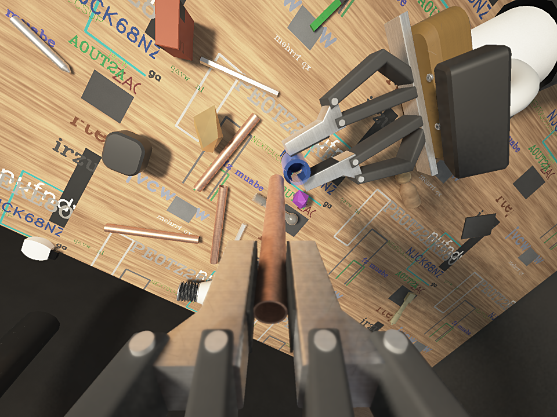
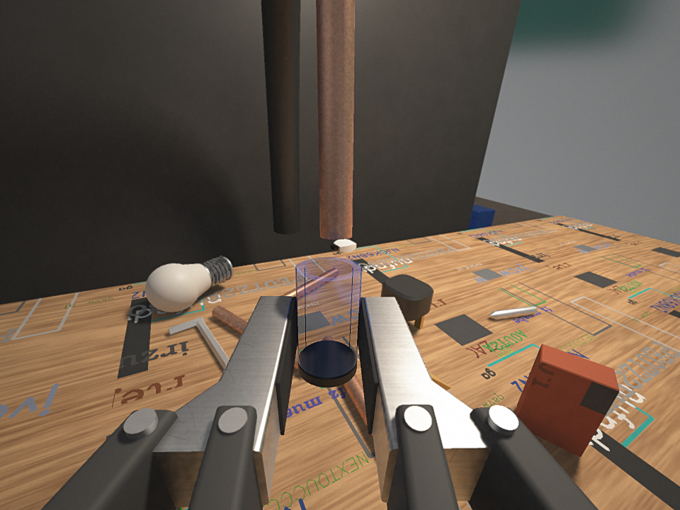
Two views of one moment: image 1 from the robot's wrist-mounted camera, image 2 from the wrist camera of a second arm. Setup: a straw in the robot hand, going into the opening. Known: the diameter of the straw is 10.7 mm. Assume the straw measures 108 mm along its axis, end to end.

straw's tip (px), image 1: (276, 181)
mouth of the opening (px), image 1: (297, 172)
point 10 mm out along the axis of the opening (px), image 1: (298, 177)
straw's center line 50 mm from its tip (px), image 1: (274, 217)
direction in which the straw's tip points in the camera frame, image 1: [0.01, -0.48, 0.88]
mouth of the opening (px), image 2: (328, 267)
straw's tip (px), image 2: (336, 236)
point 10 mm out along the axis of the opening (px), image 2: (329, 234)
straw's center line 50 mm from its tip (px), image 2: (335, 65)
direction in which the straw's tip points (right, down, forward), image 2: [0.00, 0.96, 0.27]
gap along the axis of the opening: 5 mm
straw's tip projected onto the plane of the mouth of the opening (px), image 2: (335, 251)
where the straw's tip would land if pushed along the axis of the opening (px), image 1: (276, 179)

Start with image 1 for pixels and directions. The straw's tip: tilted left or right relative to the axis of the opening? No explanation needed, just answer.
right

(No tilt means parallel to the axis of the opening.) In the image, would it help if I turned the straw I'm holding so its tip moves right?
No

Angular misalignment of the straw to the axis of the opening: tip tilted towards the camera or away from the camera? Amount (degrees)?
towards, 2 degrees

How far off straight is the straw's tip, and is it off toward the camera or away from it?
2°, toward the camera

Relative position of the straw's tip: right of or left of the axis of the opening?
left

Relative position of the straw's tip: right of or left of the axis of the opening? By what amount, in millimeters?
left, 15 mm

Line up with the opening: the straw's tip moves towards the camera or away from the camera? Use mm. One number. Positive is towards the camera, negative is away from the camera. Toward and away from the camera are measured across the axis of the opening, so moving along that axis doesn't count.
1
